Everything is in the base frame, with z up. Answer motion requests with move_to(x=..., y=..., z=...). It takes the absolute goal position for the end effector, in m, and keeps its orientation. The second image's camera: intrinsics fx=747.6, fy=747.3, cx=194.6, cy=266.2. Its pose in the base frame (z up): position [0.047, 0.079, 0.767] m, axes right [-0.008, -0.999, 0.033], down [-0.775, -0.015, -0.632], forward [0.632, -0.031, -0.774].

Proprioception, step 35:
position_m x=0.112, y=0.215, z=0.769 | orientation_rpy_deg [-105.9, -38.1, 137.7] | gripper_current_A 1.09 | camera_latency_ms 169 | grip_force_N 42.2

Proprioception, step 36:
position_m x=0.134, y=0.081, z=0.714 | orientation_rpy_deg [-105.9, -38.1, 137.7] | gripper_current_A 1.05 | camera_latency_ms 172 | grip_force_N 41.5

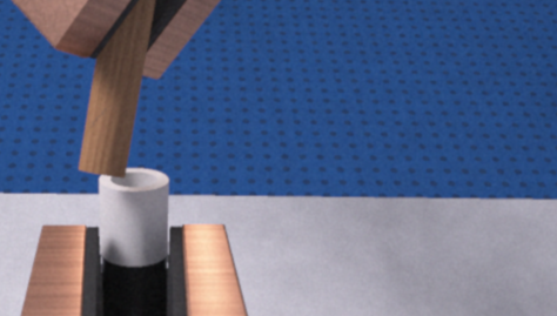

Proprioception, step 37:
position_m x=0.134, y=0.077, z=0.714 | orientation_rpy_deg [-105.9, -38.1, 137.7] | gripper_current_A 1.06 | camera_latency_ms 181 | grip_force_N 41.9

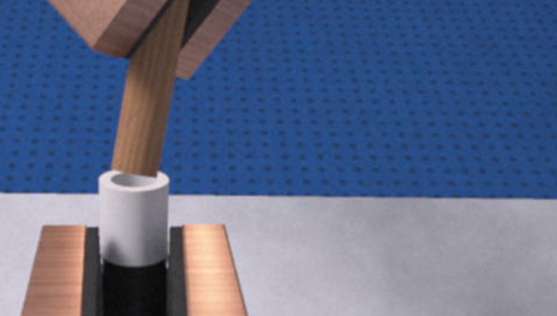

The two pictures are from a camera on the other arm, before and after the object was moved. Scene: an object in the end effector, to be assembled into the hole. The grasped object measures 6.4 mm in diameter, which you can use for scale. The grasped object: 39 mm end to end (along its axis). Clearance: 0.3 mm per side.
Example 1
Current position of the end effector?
x=0.134, y=0.077, z=0.714
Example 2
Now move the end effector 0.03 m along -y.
move_to(x=0.134, y=0.047, z=0.714)
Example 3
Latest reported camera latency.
181 ms
